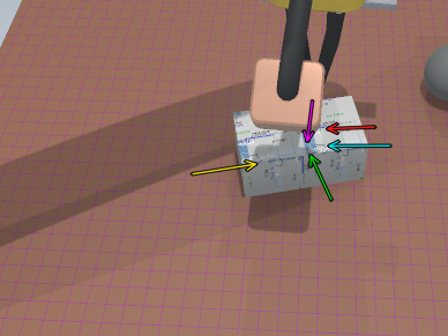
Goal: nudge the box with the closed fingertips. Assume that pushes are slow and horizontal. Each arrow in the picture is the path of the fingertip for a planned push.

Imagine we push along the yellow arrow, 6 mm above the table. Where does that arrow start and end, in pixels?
From (192, 173) to (255, 164)

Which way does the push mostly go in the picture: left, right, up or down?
right

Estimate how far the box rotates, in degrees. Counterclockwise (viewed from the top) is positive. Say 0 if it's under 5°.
0
